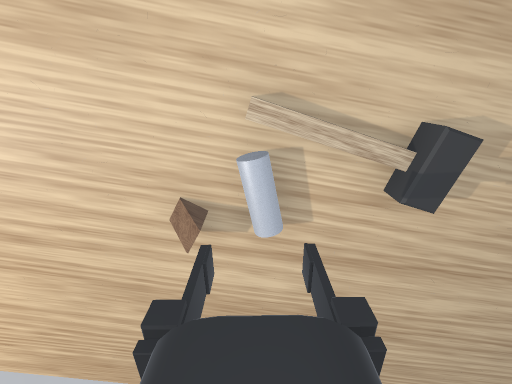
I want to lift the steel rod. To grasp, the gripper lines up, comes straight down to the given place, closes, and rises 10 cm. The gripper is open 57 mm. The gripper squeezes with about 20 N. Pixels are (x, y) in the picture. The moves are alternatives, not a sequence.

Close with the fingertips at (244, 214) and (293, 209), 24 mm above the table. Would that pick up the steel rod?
No

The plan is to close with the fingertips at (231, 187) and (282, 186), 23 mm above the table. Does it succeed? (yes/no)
no

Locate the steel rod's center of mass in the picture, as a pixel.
(261, 194)

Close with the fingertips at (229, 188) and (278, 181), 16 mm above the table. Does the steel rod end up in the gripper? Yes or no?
Yes
